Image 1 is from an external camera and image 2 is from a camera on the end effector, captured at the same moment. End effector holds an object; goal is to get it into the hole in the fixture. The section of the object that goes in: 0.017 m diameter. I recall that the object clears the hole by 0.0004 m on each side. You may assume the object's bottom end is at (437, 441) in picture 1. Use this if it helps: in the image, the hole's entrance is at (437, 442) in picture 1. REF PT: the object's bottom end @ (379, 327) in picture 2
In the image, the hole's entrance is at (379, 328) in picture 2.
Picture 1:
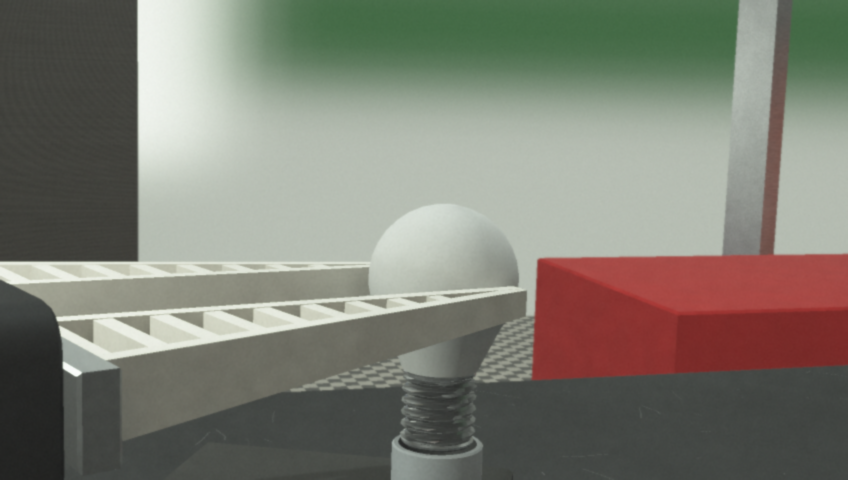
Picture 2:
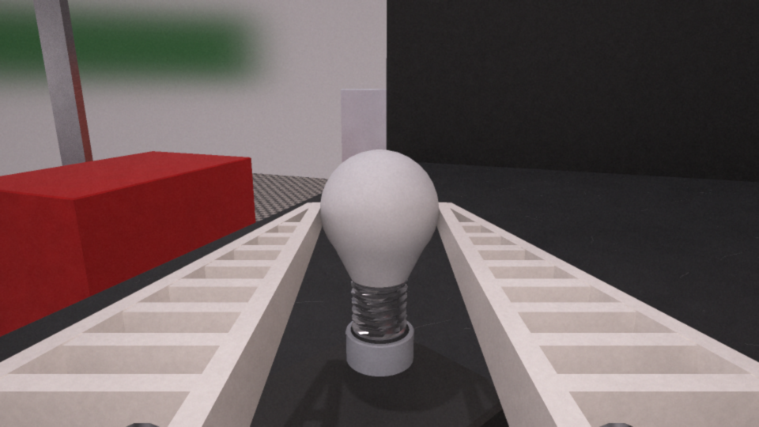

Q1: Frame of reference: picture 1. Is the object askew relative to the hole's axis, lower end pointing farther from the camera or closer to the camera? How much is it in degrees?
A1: 0°

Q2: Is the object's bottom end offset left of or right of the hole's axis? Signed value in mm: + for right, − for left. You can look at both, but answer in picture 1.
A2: -0.1
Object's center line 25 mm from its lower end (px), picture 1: (441, 333)
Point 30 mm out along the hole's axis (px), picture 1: (442, 312)
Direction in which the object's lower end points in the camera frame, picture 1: [-0.04, 0.99, 0.13]
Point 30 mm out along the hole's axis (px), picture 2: (379, 234)
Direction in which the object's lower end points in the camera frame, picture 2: [0.00, 0.97, 0.26]
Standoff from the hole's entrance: 0.2 mm
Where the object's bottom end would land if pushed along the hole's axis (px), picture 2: (379, 328)
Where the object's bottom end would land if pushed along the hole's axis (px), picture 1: (437, 442)

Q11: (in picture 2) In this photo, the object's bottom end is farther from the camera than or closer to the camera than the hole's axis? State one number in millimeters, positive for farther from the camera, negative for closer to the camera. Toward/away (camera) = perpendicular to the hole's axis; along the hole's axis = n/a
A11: 0.0
